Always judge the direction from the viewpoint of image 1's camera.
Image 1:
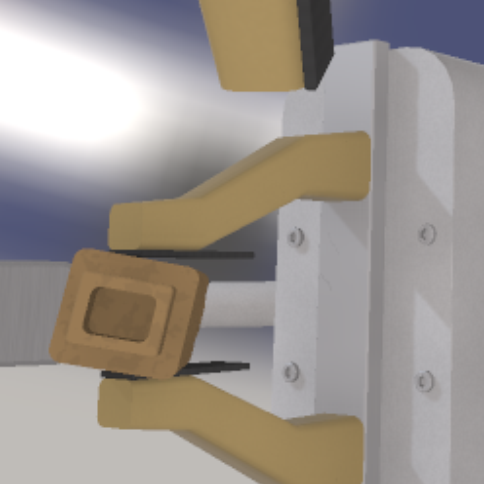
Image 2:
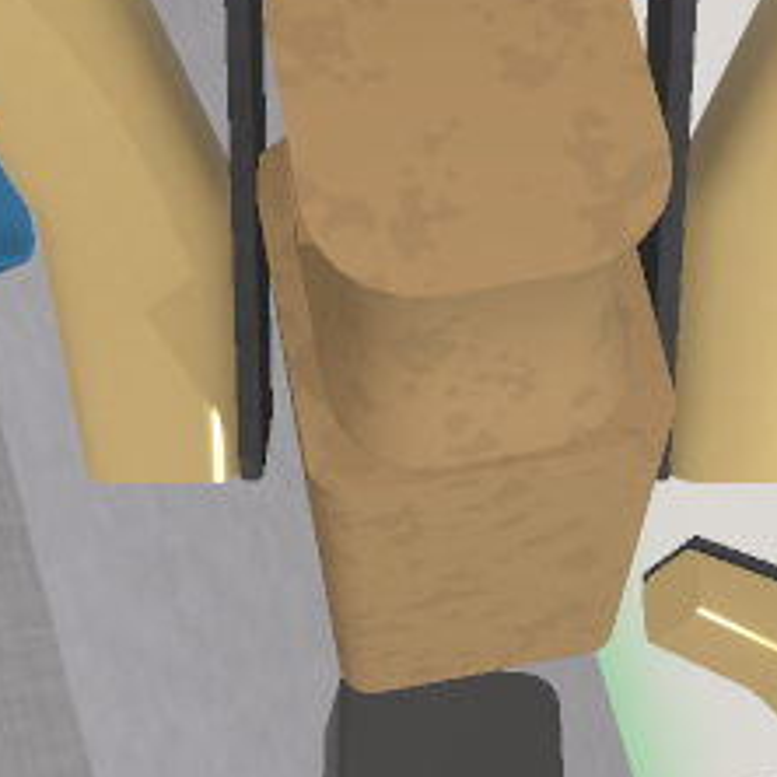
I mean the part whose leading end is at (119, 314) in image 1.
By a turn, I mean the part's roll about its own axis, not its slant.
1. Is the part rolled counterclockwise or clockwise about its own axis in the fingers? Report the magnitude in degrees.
clockwise, 11°
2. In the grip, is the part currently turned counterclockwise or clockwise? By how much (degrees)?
clockwise, 11°
